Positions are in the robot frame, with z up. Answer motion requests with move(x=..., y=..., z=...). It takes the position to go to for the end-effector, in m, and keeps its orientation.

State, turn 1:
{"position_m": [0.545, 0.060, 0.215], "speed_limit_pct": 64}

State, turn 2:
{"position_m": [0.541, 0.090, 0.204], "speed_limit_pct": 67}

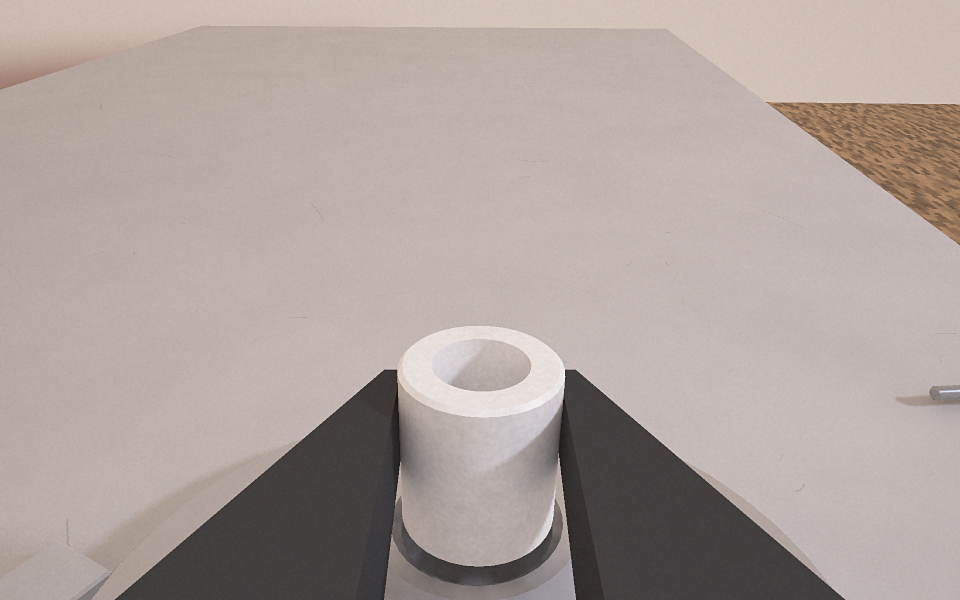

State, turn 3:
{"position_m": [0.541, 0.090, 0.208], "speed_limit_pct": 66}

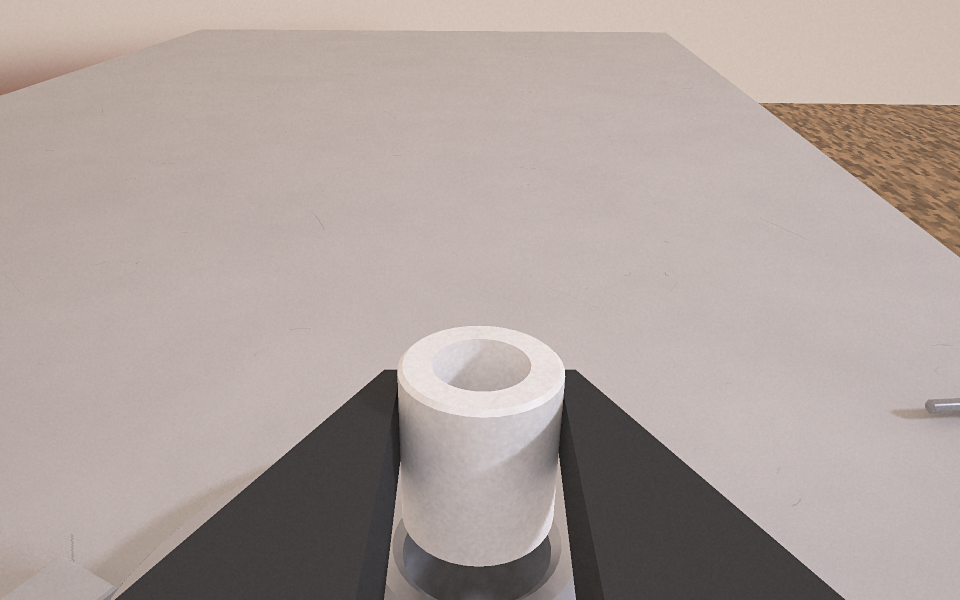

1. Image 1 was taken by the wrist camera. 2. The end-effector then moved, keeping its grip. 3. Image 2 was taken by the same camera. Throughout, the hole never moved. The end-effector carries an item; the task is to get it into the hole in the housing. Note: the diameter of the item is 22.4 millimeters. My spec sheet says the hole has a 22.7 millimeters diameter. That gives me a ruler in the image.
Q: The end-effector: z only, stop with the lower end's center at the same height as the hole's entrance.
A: move(x=0.541, y=0.090, z=0.202)
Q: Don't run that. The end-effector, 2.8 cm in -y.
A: move(x=0.541, y=0.062, z=0.208)
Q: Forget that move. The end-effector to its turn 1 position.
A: move(x=0.545, y=0.060, z=0.215)
